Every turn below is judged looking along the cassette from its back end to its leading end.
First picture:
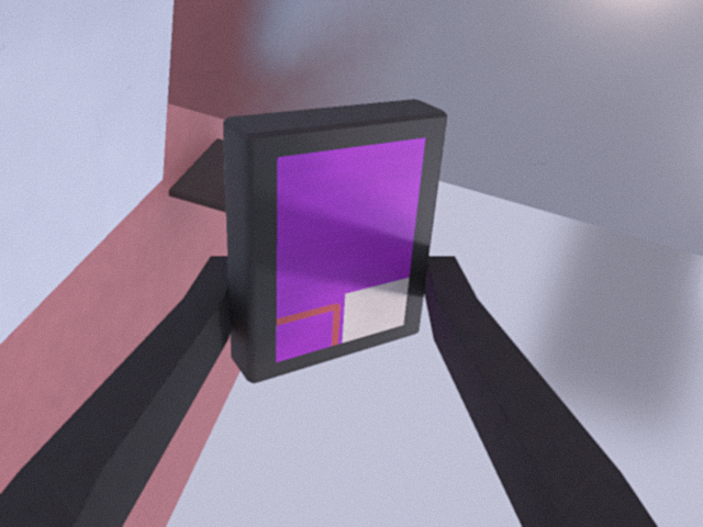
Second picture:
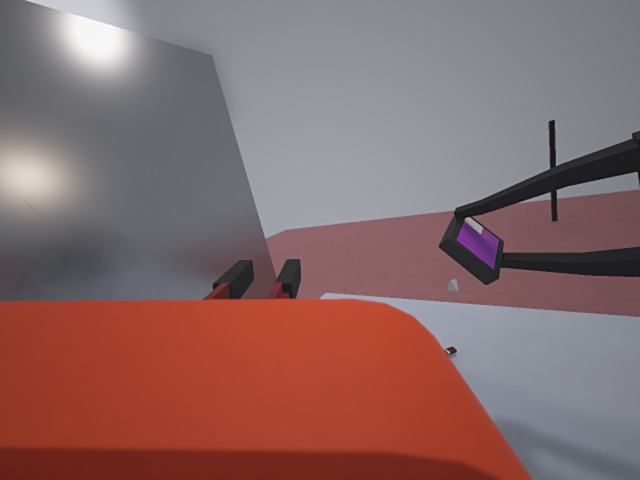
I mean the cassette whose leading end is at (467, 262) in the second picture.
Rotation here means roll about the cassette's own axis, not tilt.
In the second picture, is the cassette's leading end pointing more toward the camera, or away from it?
Toward
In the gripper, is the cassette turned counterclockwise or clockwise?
Clockwise
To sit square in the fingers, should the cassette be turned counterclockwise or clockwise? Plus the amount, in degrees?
Counterclockwise, 31 degrees
